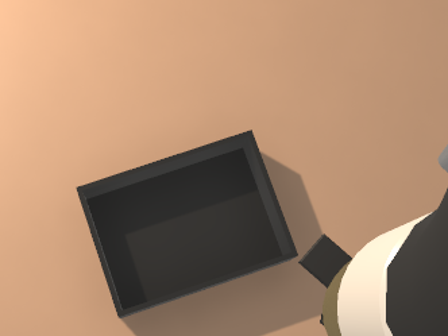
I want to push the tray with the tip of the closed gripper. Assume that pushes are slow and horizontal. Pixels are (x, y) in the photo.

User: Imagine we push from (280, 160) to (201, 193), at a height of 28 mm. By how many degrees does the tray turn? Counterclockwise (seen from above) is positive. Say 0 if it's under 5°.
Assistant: 17
